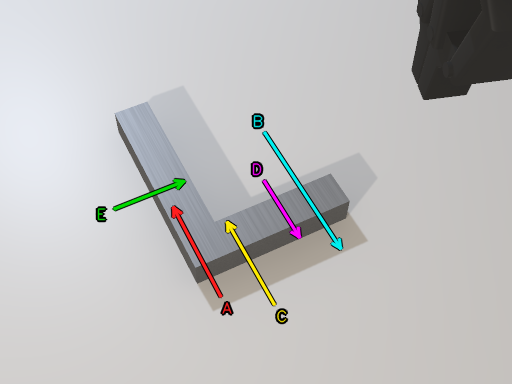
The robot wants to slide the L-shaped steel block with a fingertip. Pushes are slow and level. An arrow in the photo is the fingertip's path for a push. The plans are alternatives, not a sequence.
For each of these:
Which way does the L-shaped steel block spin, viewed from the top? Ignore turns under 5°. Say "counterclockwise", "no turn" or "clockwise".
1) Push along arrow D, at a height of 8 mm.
clockwise
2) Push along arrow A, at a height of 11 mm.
clockwise
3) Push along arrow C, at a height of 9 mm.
no turn
